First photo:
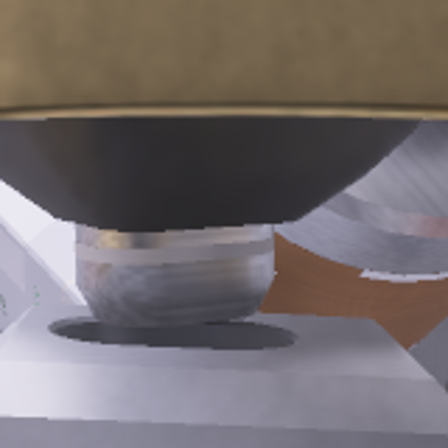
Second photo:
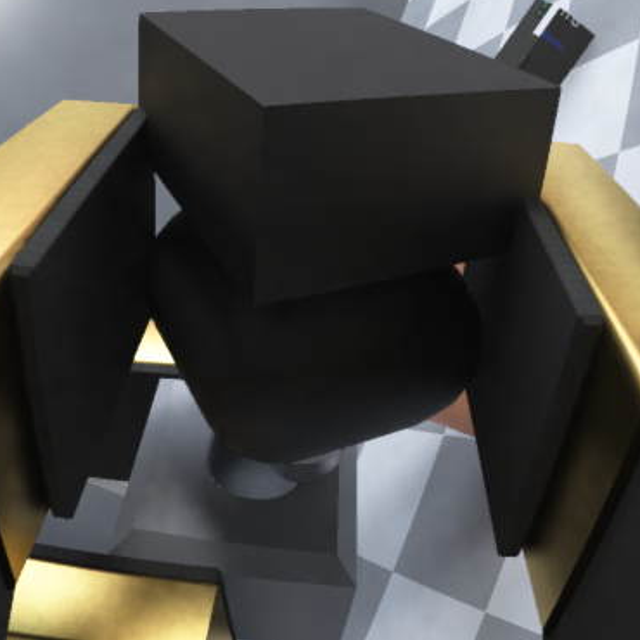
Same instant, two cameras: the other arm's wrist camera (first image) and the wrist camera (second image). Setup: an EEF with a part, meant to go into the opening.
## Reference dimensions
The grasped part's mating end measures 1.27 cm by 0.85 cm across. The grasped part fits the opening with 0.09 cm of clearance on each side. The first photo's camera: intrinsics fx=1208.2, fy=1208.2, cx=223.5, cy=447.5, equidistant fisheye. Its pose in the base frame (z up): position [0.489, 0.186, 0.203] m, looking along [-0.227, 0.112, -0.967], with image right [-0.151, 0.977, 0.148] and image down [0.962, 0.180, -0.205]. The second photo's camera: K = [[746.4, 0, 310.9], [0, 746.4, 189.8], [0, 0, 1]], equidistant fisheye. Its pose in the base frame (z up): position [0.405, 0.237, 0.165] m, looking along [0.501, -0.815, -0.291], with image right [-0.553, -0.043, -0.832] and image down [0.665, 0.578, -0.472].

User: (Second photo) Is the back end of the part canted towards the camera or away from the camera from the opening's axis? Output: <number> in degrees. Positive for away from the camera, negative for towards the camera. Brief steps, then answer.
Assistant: If it were straight, the part would be seen about 43° from end-on
It's seen about 46° from end-on
Its back end leans 46 - 43 = 3° away from the camera, so its leading end points towards the camera
So: 3
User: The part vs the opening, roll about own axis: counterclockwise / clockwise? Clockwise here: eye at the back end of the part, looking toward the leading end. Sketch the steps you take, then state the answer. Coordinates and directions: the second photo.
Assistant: Across its leading end, its midline runs from (263, 457) to (321, 441)
Matched to the opening, that would run from (261, 446) to (325, 451)
So it's rolled about 29° counterclockwise
So: Counterclockwise
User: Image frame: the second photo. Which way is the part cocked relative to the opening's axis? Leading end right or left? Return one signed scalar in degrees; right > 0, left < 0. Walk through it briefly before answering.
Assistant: Leading end at (293, 449)
30 mm back along its center line: (314, 202)
If it were straight, that would be at (326, 212)
The difference has a component of 12.9 px left
At about 11.3 px/mm, that's 12.9 / 11.3 = 1.1 mm
Its back end leans asin(1.1 / 30) = 2° that way, so its leading end points right
So: 2
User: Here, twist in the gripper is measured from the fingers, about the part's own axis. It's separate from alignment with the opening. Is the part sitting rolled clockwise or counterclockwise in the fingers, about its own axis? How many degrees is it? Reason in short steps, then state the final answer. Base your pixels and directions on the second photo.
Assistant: Across its leading end, its midline runs from (263, 457) to (321, 441)
Square in the fingers, that would run from (261, 446) to (325, 451)
So it's rolled about 29° counterclockwise
So: Counterclockwise, 29°
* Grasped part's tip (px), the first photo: (176, 313)
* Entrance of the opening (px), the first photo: (173, 331)
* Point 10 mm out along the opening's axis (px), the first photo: (181, 164)
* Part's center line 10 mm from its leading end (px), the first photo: (175, 154)
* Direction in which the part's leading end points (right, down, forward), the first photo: [0.00, 0.95, 0.30]
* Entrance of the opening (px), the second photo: (258, 447)
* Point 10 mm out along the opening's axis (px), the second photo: (265, 381)
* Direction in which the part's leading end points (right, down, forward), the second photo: [-0.08, 0.91, 0.40]
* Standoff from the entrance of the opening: 0.5 mm
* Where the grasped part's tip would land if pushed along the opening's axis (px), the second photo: (292, 452)
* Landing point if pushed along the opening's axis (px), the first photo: (175, 321)
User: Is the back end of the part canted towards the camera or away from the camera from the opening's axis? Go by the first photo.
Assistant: Towards
